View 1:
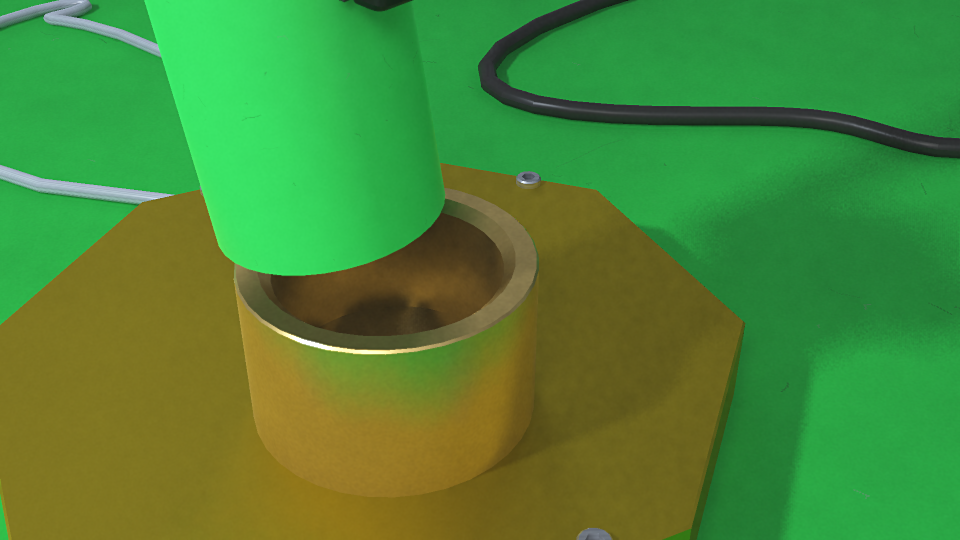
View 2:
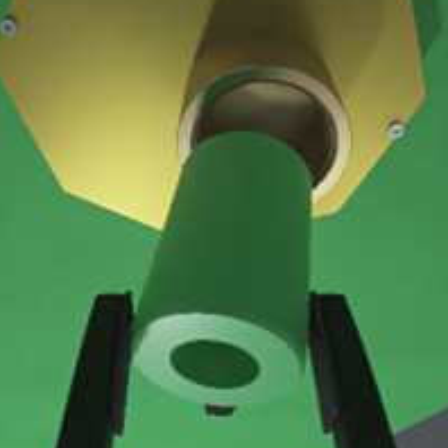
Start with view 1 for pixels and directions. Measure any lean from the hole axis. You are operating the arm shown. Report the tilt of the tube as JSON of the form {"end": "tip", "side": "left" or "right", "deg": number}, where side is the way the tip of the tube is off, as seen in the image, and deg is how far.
{"end": "tip", "side": "right", "deg": 7}
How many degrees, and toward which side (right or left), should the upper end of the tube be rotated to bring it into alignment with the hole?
7° to the right
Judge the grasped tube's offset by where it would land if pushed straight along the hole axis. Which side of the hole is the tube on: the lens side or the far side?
the lens side
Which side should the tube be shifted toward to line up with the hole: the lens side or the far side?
the far side
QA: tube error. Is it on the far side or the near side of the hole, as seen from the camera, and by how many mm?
Near side, 1.1 mm
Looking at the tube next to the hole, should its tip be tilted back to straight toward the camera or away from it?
Its tip should be tilted back away from the camera.
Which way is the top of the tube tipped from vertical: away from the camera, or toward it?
away
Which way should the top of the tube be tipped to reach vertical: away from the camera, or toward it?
toward
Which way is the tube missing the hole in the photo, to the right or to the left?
It's missing it to the left.
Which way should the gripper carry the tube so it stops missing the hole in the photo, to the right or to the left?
It should carry it to the right.
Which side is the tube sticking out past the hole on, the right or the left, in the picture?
left
